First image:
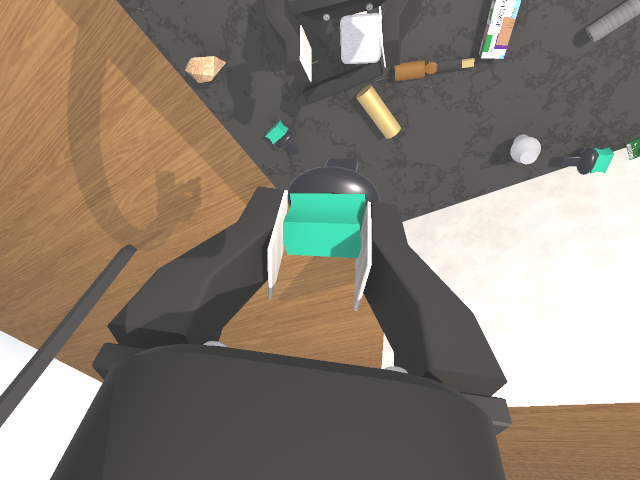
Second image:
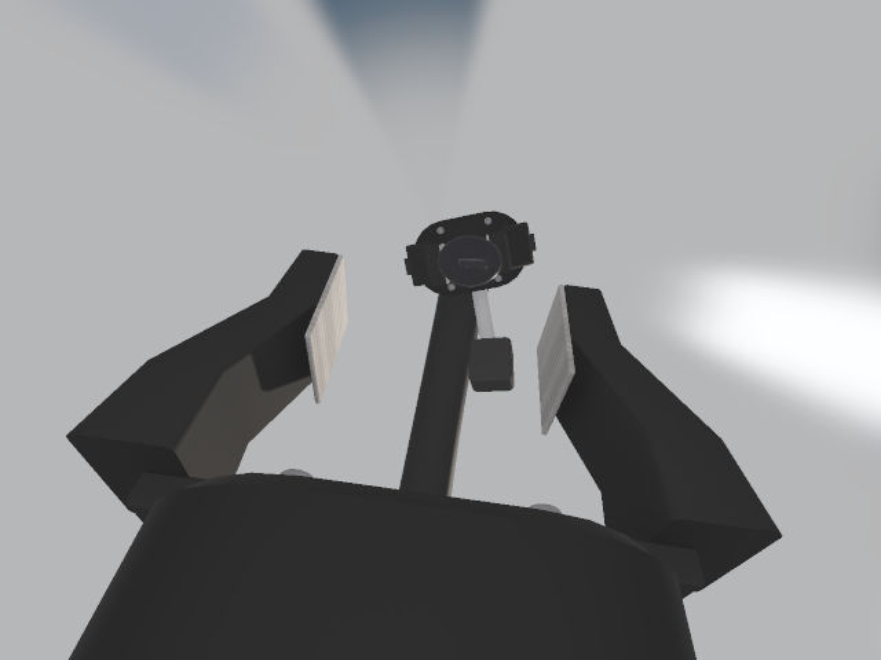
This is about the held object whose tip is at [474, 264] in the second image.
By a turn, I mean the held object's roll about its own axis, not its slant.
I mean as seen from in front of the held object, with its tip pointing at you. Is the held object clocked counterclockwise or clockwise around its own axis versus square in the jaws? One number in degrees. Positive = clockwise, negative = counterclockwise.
14

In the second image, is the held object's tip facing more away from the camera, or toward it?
toward
